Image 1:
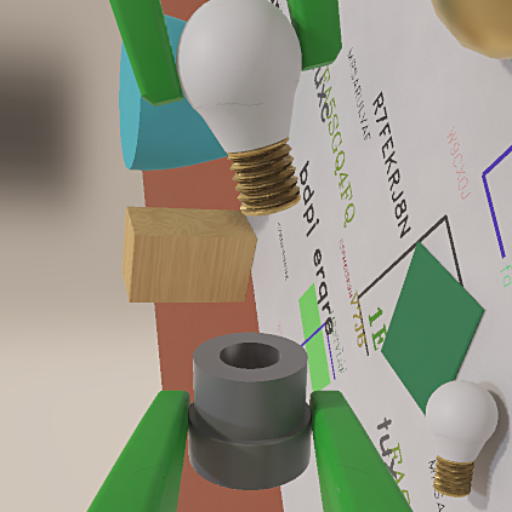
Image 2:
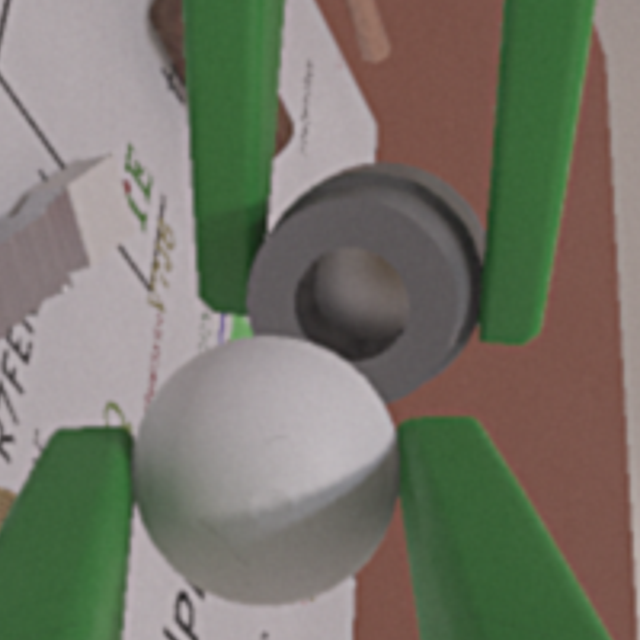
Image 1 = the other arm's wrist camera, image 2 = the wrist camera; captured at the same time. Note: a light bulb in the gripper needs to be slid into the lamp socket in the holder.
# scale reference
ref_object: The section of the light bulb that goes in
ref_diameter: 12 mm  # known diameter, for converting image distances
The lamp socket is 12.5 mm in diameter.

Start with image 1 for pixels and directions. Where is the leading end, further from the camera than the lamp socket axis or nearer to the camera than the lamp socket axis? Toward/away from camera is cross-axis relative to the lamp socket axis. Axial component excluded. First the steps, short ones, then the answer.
Image 1: leading end at (271, 205), lamp socket at (250, 355)
Image 2: leading end at (256, 400), lamp socket at (351, 305)
Let g be the gap along the axis, d the offset away from image 1's camera, and s the offset to the right in image 1
s ≈ 3.8 mm
In image 1 it looks 28.2 mm out along the axis: 0.9 g + 0.43 d - 0.01 s = 28.2
In image 2 it looks 12.6 mm out along the axis: 0.24 g + 0.78 d + 0.57 s = 12.6
Solving: g = 29.3 mm, d = 4.4 mm
So: further
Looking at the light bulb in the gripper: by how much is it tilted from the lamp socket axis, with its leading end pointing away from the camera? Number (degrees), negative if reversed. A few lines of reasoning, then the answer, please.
If it were straight, the light bulb would be seen about 77° from end-on
It's seen about 75° from end-on
Its back end leans 77 - 75 = 2° nearer to the camera, so its leading end points further from the camera
So: +2
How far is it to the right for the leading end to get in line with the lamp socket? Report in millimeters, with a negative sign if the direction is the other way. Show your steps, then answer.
Leading end at (271, 205), lamp socket at (250, 355)
Gap along the axis ≈ 29.2 mm
Pushed straight in, it lands at (268, 346)
Its miss has a component of 18.4 px to the right
Scale that way ≈ 4.9 px/mm
Offset = 18.4 / 4.9 = 3.8 mm
So: -3.8
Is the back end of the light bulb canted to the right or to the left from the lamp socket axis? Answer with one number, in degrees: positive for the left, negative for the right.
+14
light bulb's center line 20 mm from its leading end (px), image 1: (246, 96)
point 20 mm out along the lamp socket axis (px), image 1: (251, 259)
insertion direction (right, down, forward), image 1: [-0.01, 0.90, 0.44]
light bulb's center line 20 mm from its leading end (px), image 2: (263, 453)
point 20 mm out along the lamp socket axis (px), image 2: (317, 341)
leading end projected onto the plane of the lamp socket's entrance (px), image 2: (313, 339)
